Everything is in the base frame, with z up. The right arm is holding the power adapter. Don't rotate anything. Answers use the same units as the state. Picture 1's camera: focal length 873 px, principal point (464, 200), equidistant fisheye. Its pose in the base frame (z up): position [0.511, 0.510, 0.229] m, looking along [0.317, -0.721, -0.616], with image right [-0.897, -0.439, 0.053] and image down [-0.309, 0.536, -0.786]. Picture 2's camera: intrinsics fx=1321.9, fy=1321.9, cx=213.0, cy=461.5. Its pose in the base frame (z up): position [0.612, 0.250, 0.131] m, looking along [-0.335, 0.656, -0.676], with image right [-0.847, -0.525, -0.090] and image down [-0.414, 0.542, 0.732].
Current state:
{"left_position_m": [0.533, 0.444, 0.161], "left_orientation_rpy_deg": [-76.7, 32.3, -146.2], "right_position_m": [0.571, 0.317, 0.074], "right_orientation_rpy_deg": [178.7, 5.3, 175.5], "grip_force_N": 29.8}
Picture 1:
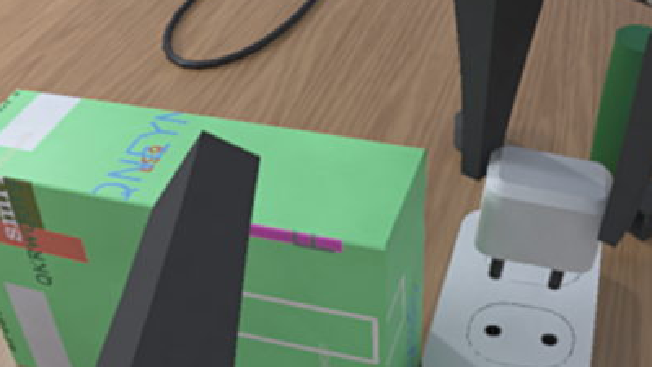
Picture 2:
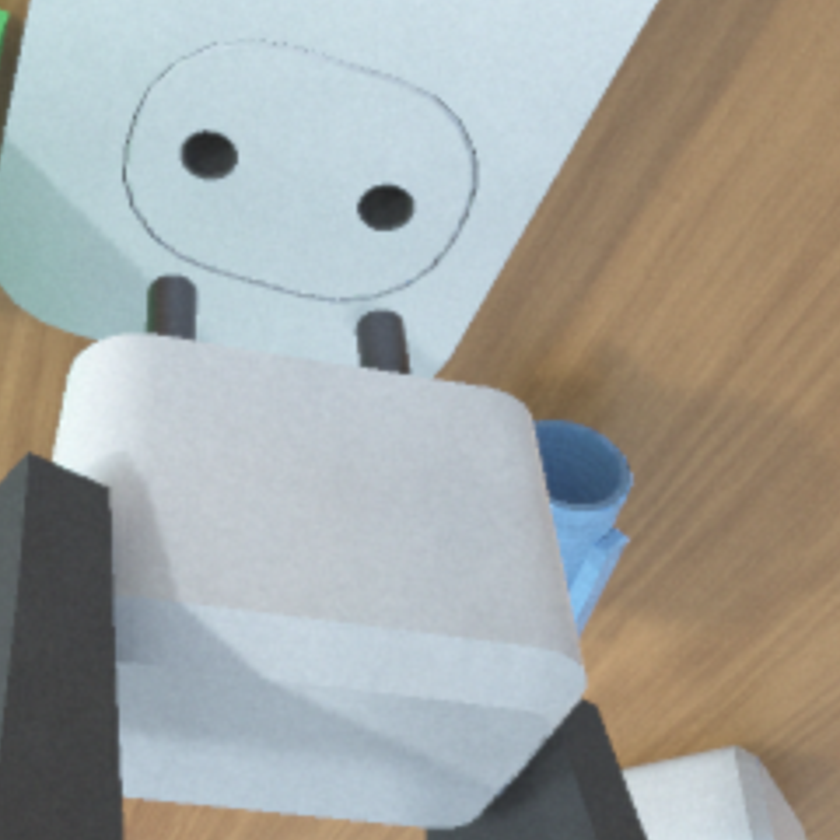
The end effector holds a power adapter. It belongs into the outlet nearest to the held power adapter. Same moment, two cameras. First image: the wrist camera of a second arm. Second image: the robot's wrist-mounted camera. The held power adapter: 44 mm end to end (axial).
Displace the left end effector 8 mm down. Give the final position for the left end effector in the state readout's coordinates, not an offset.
[0.533, 0.444, 0.153]
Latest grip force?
29.8 N
